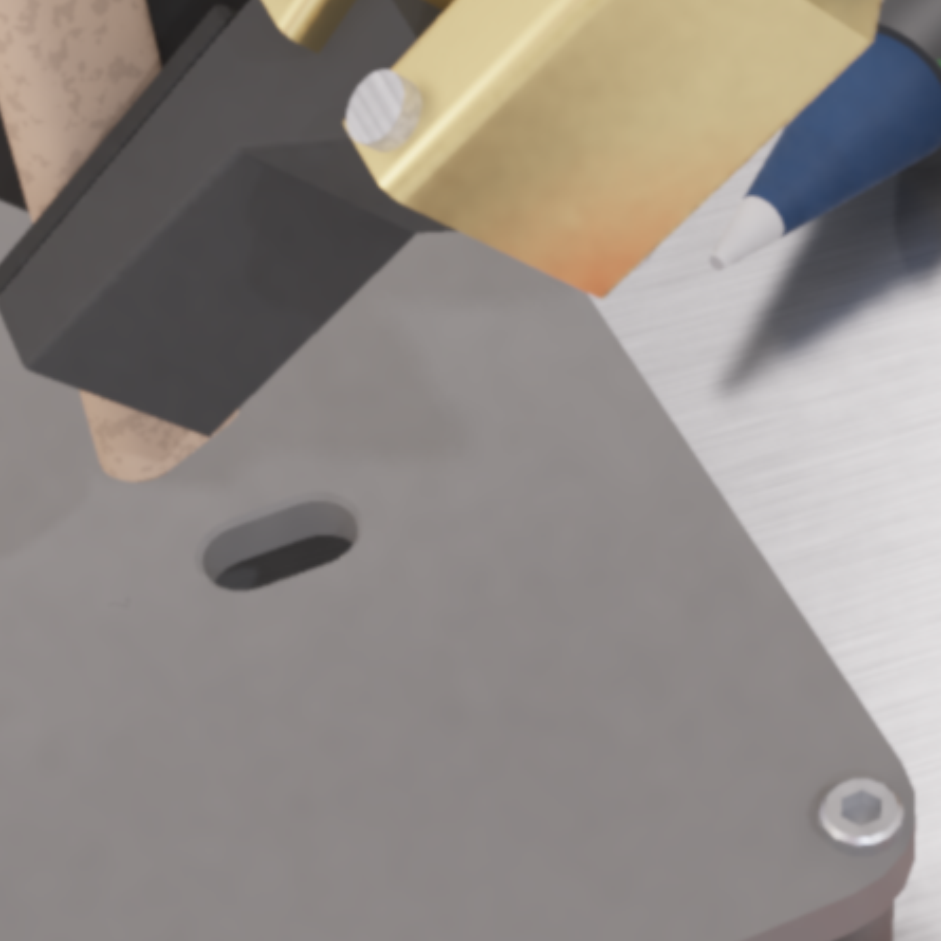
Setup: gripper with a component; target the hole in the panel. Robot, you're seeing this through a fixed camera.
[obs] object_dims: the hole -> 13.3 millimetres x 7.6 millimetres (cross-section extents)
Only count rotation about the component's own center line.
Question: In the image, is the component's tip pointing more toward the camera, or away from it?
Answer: Away

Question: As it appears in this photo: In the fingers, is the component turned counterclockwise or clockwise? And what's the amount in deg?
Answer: Counterclockwise, 27°
